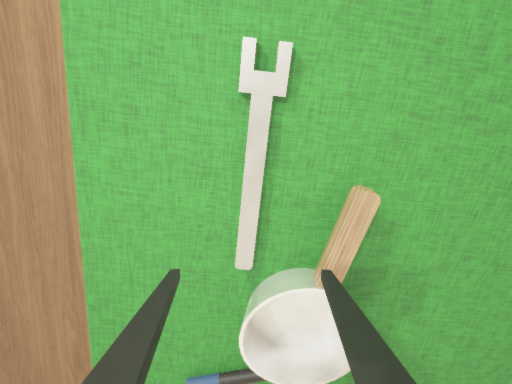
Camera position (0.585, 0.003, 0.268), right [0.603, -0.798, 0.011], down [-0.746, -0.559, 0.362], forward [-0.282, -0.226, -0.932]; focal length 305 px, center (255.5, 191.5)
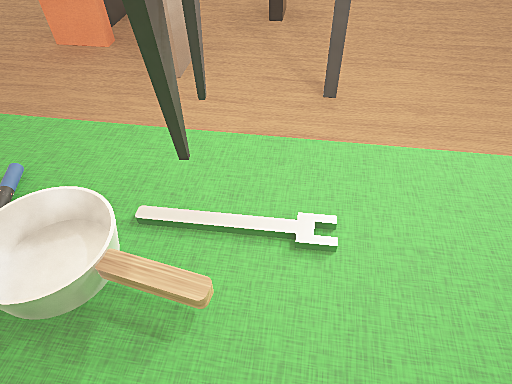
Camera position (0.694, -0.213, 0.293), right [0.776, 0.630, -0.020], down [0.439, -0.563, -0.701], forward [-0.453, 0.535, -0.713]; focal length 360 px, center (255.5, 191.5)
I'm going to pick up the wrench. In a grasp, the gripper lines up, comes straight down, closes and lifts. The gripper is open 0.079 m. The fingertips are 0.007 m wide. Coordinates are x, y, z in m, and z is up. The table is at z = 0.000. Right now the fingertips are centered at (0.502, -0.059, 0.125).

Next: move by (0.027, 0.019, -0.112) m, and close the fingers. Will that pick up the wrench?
No

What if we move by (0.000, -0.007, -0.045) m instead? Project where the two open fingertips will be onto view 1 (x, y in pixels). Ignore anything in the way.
(202, 239) and (315, 239)

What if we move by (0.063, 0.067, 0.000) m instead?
(128, 104) and (303, 106)
